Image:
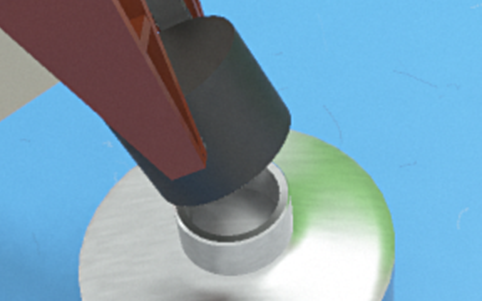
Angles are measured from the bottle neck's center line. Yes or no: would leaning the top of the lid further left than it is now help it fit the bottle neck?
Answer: no
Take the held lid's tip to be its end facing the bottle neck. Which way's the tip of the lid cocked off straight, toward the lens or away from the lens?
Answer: Toward
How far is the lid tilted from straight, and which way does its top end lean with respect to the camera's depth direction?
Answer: 16 degrees, top end away from the camera
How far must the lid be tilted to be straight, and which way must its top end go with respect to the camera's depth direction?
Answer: 16 degrees, top end toward the camera
